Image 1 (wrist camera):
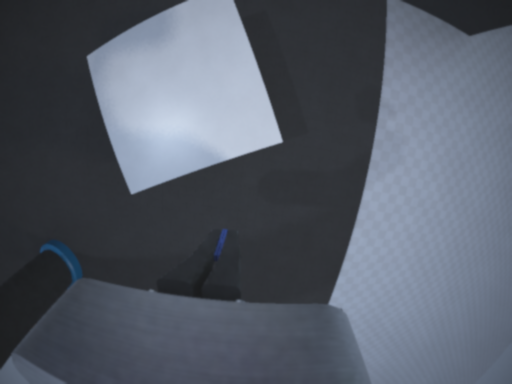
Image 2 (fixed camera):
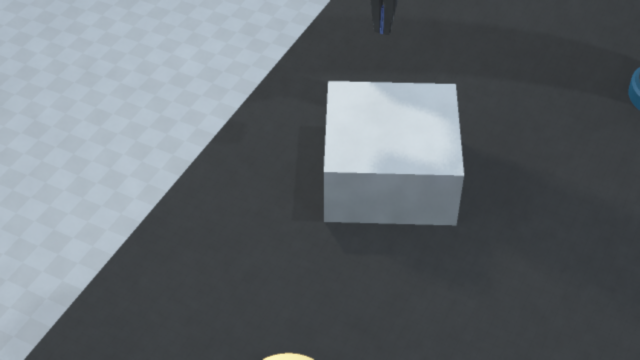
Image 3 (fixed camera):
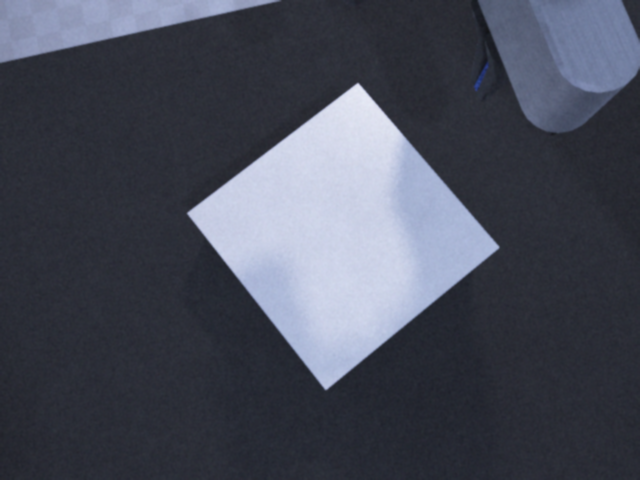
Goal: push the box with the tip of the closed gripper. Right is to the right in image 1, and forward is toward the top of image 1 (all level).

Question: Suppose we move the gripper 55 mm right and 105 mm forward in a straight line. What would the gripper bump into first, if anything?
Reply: Nothing
